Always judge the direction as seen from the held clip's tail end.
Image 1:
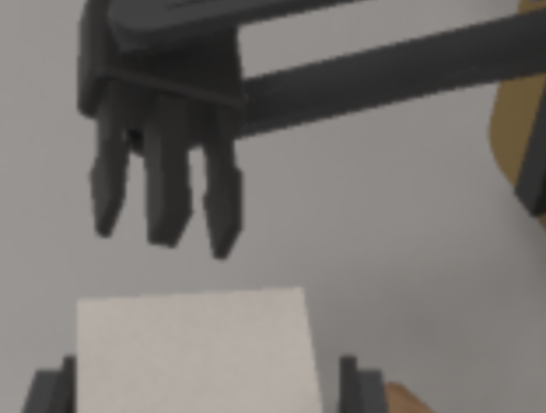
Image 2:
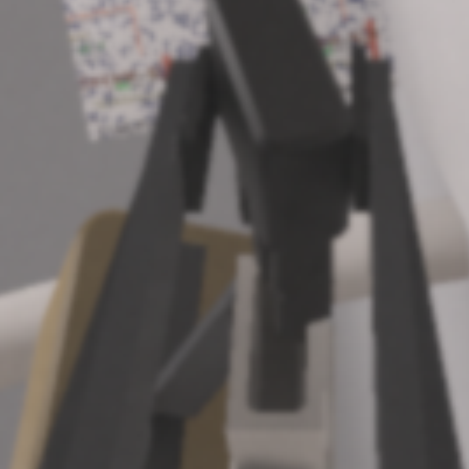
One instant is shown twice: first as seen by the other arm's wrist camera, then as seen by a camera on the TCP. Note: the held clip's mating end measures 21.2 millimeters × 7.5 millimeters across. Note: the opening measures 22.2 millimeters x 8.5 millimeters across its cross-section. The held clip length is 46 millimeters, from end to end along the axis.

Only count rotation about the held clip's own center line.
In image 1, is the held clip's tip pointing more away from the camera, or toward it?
Toward

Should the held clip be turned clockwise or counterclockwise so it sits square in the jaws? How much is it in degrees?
20° clockwise

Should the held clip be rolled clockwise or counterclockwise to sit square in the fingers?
Clockwise
